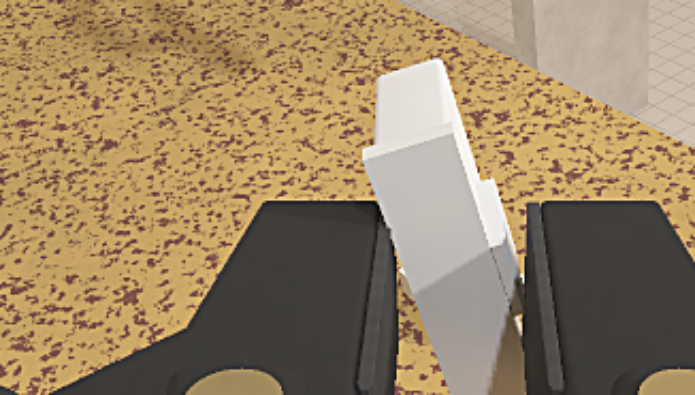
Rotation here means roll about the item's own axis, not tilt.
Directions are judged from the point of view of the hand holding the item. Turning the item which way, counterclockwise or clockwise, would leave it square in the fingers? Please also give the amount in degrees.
17° clockwise
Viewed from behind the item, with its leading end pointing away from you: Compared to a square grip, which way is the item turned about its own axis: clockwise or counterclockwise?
Counterclockwise
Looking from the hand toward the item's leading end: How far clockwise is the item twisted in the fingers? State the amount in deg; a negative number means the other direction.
-17
